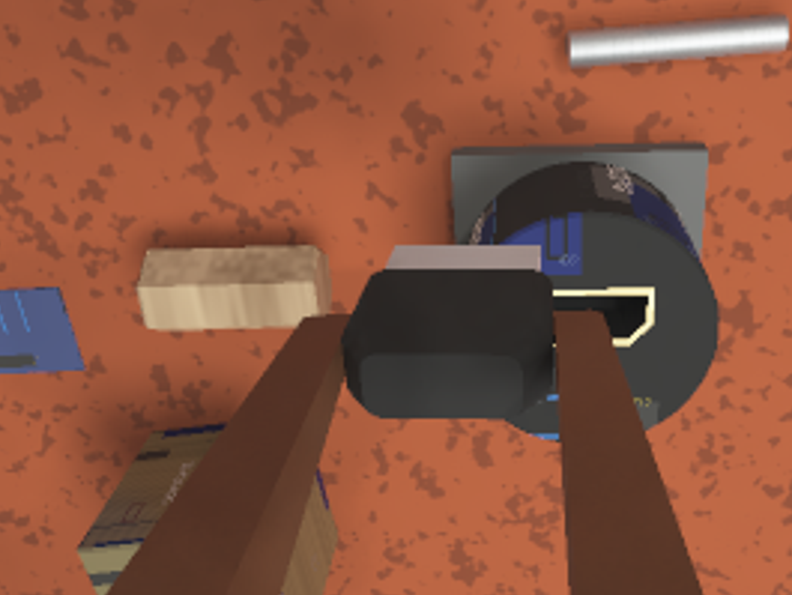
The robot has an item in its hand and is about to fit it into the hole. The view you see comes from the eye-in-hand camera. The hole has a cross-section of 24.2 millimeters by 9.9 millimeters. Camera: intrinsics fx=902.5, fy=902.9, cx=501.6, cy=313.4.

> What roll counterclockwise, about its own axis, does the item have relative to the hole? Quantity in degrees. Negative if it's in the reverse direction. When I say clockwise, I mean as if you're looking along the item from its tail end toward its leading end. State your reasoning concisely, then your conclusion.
Across its leading end, its midline runs from (398, 270) to (541, 270)
Matched to the hole, that would run from (398, 270) to (541, 270)
So it's rolled about 0°
So: 0
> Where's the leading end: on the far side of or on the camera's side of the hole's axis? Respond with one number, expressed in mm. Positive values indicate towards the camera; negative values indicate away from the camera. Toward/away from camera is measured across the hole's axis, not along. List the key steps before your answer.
Leading end at (469, 270), hole at (584, 318)
Gap along the axis ≈ 22.7 mm
Pushed straight in, it lands at (475, 220)
Its miss has a component of 100.2 px towards the camera
Scale that way ≈ 4.82 px/mm
Offset = 100.2 / 4.82 = 20.8 mm
So: 20.8
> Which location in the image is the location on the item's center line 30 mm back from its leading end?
(448, 360)
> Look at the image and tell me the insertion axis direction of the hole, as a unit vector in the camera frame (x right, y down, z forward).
[0.02, -0.45, 0.89]
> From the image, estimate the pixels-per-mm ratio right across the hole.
5.1
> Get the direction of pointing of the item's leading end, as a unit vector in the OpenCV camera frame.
[0.06, -0.44, 0.89]
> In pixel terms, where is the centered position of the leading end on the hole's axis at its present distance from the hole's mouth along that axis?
(593, 377)
